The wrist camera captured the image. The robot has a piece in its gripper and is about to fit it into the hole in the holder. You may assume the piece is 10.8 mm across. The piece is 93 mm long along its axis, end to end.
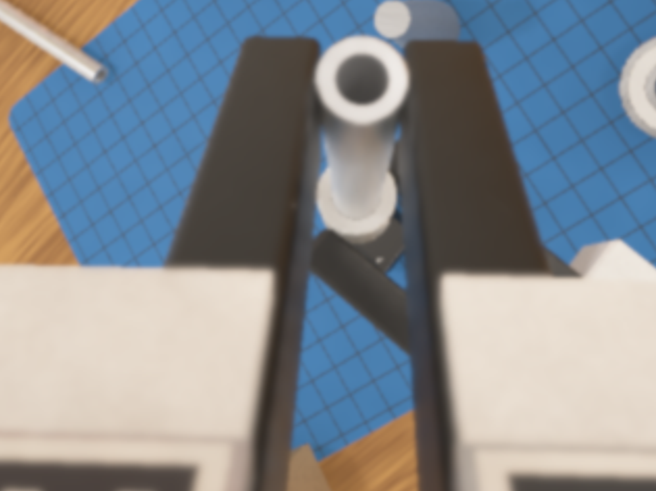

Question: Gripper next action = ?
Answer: It's lined up and straight, so guide it straight in.
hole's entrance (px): [356, 194]
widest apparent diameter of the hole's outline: 49 px
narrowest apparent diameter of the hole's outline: 49 px
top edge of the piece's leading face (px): [356, 170]
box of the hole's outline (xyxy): [331, 170, 381, 219]
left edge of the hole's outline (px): [331, 194]
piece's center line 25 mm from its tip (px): [357, 175]
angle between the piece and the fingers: 41 degrees
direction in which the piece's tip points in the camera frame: [0.00, 0.28, 0.96]

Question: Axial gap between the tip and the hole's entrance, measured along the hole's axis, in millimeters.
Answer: Hard to tell from nearly end-on: probably 0 to 15 mm. A look from the side would help.
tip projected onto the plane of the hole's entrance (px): [356, 195]
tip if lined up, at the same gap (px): [356, 194]
